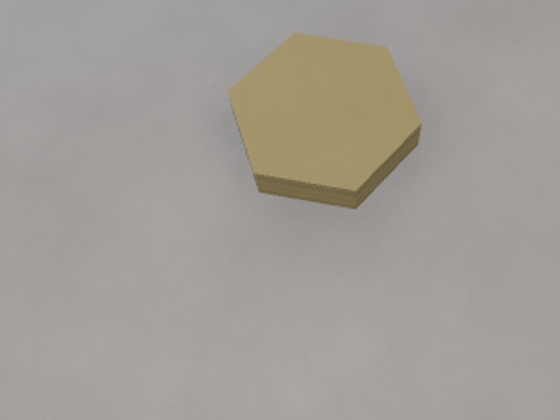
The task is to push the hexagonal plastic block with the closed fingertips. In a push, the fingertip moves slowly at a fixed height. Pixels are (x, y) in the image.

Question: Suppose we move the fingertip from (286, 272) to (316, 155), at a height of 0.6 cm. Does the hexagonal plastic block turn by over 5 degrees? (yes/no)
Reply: no
